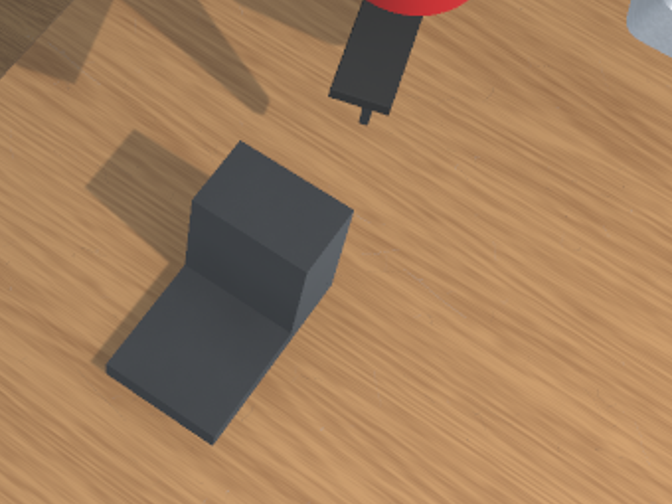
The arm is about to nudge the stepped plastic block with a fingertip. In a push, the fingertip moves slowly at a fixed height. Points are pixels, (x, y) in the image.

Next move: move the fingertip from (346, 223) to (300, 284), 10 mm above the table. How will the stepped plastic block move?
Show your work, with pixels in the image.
In the image, it goes mostly down.
The center of mass is at (250, 267). Projected to the push's height, it's at (247, 287).
The push's line passes right of the center of mass.
Pushing down, right of the center of mass, turns it clockwise.
Answer: It slides, and turns clockwise by about 20° (seen from above).
